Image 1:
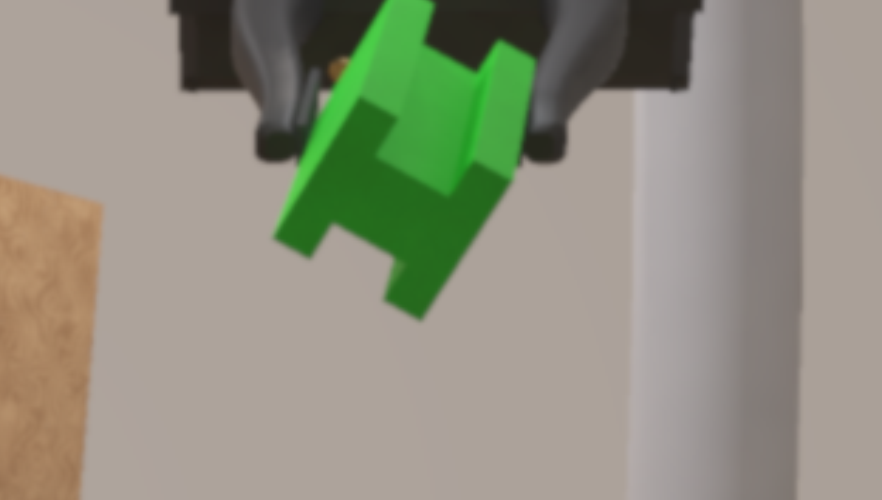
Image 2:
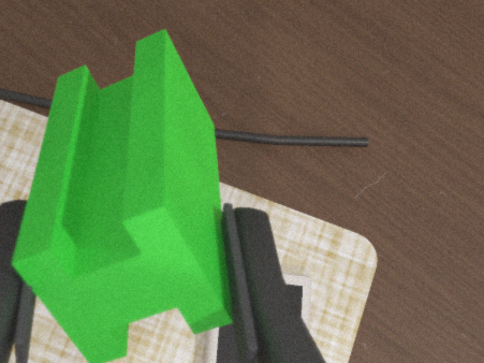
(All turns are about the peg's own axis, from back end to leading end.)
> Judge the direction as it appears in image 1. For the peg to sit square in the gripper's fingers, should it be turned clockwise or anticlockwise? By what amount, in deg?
29.5 degrees anticlockwise
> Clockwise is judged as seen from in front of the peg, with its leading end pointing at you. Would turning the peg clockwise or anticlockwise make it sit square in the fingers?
anticlockwise
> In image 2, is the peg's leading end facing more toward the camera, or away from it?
away
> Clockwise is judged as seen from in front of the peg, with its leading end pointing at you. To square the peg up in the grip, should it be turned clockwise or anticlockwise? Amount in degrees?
29.5 degrees anticlockwise
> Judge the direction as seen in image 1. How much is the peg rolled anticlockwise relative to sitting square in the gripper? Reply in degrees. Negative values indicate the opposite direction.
-29.5
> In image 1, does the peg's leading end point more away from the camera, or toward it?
toward
